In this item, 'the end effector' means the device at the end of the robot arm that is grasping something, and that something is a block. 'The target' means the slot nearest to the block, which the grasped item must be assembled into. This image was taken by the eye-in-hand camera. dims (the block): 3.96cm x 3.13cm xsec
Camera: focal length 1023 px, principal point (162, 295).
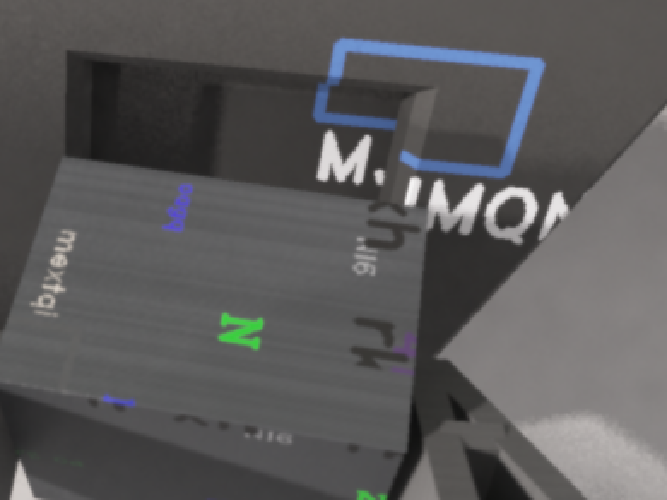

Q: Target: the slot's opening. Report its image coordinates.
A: (234, 197)
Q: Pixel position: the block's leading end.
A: (236, 262)
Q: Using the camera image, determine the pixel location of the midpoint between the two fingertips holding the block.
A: (204, 397)
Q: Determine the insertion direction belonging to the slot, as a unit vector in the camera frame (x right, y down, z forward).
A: [0.09, -0.61, 0.79]
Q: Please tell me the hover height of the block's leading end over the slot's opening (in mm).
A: 16.3 mm
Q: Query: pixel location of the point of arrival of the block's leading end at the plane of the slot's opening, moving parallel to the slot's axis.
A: (240, 190)
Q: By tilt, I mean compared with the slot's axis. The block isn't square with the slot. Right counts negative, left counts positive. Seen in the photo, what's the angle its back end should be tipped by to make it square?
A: -7°
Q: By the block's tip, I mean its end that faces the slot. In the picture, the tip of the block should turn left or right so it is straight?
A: left
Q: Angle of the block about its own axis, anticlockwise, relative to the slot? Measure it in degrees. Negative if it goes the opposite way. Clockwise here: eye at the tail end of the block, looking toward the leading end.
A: 3
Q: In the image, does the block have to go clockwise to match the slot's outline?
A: Yes.
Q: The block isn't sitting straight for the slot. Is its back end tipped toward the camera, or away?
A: Away
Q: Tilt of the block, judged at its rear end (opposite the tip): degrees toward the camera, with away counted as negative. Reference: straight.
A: -20°
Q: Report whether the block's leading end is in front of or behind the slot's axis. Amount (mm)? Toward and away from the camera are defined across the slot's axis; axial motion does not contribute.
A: In front, 1.1 mm
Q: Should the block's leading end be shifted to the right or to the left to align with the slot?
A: Left
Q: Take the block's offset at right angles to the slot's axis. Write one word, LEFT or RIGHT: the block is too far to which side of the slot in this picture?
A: RIGHT
